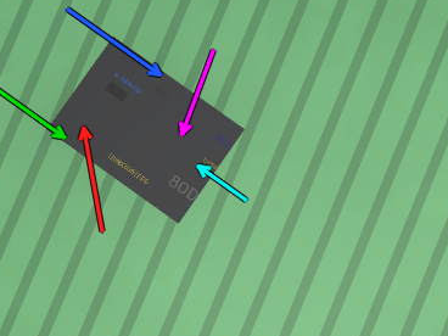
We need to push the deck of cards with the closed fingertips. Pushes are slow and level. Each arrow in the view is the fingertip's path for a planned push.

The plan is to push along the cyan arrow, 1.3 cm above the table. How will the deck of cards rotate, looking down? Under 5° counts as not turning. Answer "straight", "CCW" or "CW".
straight
